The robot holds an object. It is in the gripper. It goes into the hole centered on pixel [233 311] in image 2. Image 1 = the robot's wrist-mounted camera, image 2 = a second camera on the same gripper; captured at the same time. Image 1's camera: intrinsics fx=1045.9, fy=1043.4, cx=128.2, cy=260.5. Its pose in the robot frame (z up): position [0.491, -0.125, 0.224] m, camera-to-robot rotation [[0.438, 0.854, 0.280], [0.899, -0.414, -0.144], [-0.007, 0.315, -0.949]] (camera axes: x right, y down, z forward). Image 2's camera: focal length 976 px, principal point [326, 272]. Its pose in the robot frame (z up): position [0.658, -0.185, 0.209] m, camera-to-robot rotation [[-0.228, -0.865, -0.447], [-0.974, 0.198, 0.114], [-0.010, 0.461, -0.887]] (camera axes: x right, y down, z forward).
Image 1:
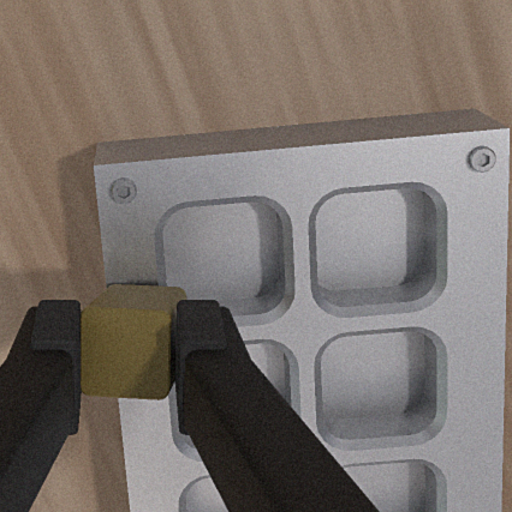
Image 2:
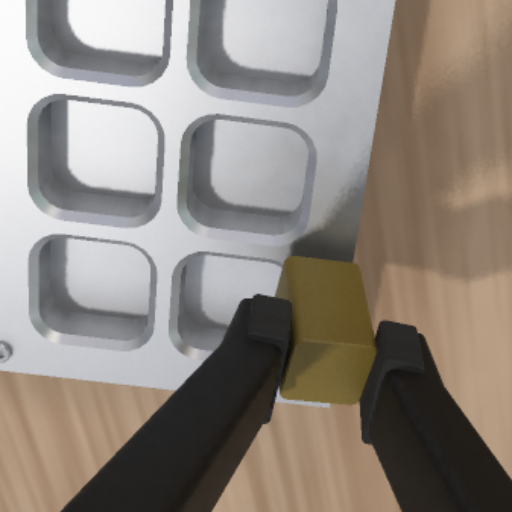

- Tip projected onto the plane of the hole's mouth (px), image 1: [145, 318]

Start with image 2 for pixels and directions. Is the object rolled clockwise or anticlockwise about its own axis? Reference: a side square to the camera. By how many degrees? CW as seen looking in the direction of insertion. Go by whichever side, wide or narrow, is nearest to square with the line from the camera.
Clockwise, 19°

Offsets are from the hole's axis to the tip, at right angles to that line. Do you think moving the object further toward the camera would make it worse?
Yes

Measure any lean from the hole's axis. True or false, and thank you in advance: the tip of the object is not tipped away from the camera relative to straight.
True

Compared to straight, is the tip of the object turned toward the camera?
Yes
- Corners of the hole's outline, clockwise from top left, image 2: [181, 255], [294, 269], [281, 363], [174, 350]
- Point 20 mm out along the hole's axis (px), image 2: [223, 359]
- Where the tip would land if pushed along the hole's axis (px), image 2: [315, 279]
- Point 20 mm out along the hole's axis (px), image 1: [234, 298]
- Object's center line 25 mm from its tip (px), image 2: [327, 371]
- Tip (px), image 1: [145, 325]

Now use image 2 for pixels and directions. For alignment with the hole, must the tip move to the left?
Yes
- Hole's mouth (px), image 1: [225, 264]
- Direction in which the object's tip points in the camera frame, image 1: [0.16, -0.14, 0.98]
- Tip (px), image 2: [315, 288]

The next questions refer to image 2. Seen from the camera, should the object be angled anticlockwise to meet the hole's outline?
Yes

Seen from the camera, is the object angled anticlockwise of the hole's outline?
No

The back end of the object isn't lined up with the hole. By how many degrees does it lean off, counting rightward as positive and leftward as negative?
+8°

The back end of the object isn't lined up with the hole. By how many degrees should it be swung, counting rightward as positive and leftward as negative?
-8°

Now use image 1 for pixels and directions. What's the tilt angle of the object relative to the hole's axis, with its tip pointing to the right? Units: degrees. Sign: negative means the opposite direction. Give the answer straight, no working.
+8

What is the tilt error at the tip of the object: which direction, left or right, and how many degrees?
Right, 8°
